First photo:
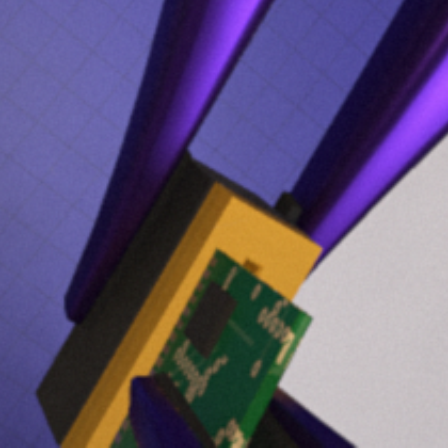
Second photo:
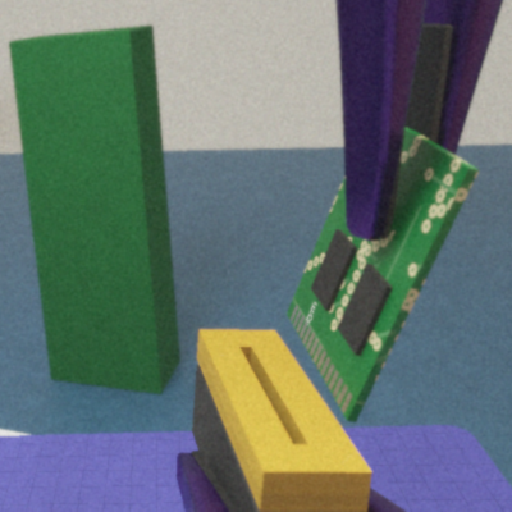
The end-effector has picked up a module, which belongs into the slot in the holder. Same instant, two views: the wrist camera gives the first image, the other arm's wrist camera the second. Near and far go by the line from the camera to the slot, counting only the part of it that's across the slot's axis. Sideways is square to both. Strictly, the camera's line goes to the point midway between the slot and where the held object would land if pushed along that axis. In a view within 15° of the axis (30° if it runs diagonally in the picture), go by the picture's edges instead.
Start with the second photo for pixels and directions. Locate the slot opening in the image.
[270, 388]
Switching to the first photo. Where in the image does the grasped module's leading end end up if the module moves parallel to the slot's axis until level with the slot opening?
[155, 334]
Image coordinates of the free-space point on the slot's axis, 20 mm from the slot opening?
[248, 430]
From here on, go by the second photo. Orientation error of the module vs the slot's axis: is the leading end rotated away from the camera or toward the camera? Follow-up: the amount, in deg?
1° away
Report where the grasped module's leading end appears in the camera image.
[316, 362]
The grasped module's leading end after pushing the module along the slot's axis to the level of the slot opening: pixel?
[313, 389]
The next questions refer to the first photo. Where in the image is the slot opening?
[197, 360]
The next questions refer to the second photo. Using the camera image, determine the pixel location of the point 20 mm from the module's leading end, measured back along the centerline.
[359, 268]
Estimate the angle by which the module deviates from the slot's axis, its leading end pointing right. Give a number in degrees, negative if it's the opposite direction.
-15
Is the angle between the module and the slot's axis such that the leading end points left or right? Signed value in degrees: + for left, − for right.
+15
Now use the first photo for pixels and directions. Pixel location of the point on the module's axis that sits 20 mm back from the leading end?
[192, 388]
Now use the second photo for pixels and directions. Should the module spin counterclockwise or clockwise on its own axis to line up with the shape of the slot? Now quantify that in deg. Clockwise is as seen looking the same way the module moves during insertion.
0°
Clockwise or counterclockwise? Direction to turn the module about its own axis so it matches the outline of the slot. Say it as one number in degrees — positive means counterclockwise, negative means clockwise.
0
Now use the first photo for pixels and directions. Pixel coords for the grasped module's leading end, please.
[166, 351]
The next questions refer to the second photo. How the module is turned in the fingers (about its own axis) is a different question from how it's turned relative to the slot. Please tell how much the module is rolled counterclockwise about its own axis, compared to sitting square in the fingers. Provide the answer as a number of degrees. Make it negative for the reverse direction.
-30
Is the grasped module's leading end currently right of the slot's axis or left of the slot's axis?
Right
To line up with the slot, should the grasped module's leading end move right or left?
Left
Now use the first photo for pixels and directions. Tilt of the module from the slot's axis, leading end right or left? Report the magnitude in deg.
0°
